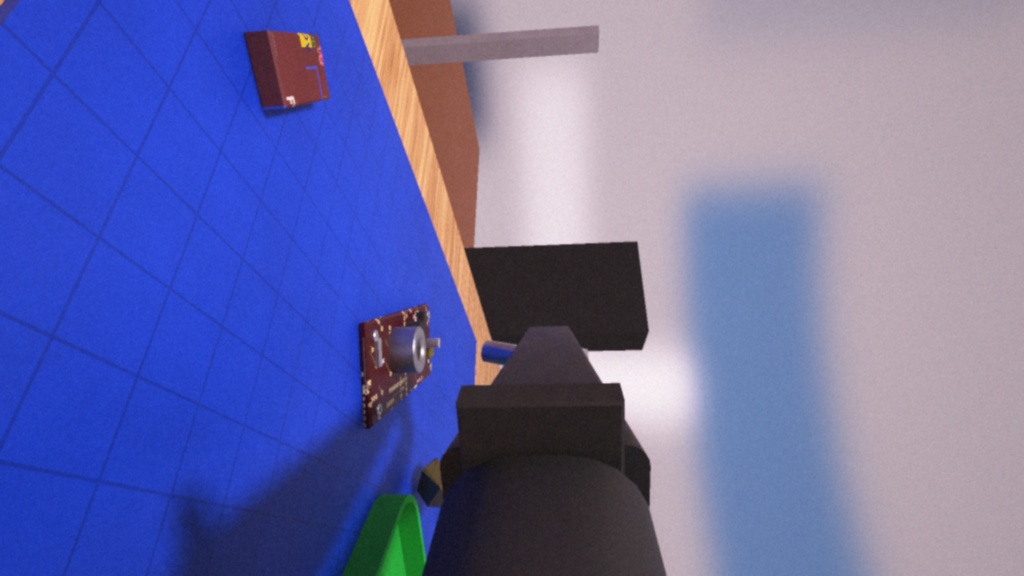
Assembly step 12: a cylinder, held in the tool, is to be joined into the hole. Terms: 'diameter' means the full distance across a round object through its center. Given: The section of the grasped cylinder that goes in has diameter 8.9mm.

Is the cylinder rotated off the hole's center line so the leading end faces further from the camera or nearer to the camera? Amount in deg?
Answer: 21° further

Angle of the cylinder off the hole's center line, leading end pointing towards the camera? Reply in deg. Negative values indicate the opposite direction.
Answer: -21

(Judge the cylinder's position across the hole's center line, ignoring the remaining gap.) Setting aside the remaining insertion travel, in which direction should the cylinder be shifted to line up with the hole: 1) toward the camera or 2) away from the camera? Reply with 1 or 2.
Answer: 2

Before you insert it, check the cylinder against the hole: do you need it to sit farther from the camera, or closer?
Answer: Farther

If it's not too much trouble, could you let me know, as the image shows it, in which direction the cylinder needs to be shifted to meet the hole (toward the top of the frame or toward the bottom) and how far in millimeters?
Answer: Toward the top of the frame, 1.1 mm

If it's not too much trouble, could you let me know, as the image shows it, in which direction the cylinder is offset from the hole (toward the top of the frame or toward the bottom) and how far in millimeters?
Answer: Toward the bottom of the frame, 1.1 mm

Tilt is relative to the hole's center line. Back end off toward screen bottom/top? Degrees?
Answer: Toward screen bottom, 10°

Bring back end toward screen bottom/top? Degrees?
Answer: Toward screen top, 10°

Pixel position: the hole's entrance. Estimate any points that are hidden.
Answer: x=420, y=349

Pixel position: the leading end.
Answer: x=486, y=351

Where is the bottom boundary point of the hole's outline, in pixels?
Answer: x=420, y=361

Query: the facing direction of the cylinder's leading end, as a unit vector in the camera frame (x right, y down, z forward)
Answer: [-0.89, -0.10, 0.44]

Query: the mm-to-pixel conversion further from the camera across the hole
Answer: 0.6

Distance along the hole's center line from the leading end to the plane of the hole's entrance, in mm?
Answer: 27.9 mm

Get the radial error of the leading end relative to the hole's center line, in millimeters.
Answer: 3.3
